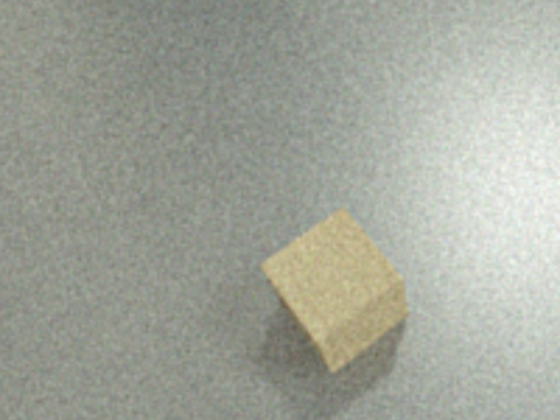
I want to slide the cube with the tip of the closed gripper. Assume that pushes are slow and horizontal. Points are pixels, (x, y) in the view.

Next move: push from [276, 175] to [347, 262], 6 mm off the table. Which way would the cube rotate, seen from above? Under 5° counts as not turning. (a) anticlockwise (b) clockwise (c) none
b
